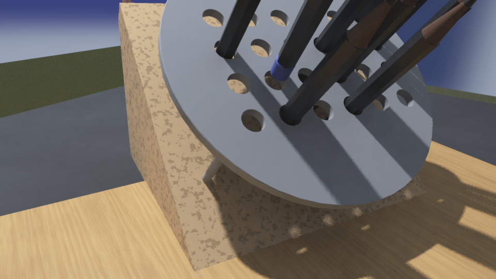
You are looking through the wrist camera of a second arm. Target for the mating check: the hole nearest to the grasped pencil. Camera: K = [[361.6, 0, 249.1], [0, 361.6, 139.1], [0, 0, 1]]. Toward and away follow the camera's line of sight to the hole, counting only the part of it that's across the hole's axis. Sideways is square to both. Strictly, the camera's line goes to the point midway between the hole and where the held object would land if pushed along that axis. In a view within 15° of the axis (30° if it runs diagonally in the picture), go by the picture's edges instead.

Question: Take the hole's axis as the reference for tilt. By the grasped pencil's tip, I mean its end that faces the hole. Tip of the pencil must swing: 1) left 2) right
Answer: 1
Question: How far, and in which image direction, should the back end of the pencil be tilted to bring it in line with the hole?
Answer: 4° to the right
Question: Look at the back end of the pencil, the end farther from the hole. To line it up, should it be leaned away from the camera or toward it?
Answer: Away
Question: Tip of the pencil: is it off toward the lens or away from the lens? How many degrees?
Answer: Away from the lens, 9°
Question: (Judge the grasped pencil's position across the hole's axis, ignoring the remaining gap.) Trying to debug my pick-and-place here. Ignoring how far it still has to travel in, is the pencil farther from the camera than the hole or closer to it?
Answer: Farther
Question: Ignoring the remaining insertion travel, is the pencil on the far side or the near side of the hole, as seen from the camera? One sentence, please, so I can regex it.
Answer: It is on the far side.
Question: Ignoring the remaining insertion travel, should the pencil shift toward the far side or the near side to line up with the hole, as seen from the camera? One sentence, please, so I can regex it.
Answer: It should shift toward the near side.
